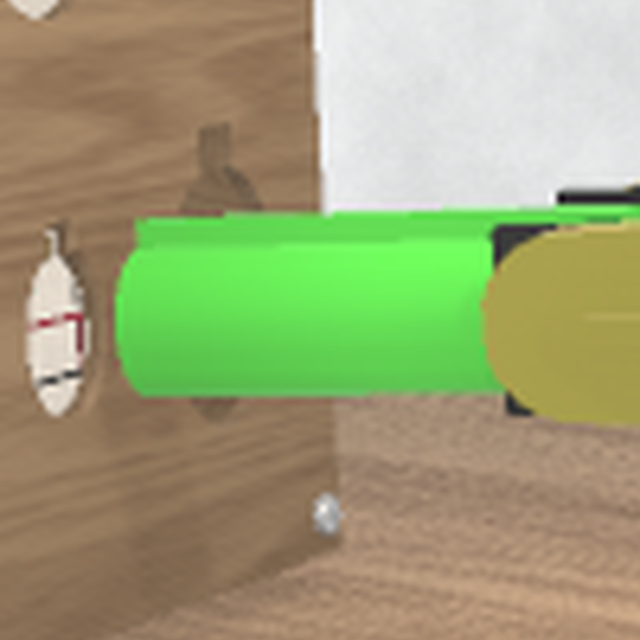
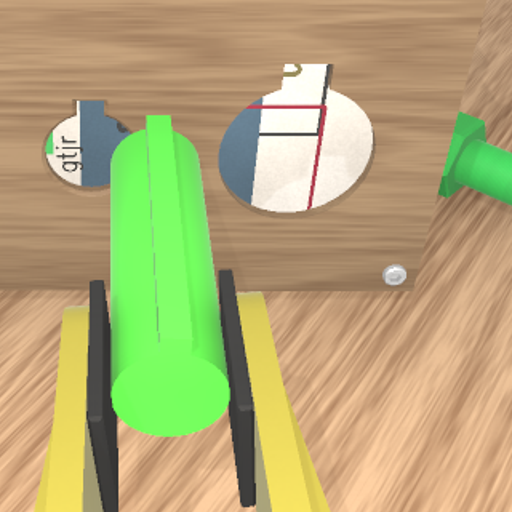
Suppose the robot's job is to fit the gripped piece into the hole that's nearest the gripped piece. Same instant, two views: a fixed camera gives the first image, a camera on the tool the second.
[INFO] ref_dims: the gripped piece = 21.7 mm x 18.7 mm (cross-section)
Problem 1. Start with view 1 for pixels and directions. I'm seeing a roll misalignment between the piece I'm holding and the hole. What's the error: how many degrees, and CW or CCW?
2° CW
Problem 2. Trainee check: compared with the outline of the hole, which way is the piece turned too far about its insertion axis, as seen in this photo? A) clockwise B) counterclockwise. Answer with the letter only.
A
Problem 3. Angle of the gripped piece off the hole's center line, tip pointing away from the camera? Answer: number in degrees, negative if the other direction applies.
0
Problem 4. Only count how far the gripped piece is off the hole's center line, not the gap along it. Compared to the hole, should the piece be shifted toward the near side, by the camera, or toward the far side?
Toward the near side, 13.4 mm.
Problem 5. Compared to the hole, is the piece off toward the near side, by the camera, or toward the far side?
Toward the far side, 13.4 mm.
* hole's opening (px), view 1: [68, 335]
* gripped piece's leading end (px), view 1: [149, 320]
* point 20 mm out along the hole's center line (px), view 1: [217, 332]
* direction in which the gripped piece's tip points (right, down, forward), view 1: [-0.89, -0.04, 0.46]
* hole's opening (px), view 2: [90, 155]
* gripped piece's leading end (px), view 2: [154, 166]
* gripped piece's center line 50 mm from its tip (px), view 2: [165, 327]
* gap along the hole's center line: 4.3 mm
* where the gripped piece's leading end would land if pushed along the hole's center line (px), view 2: [154, 155]
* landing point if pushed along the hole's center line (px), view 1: [118, 321]
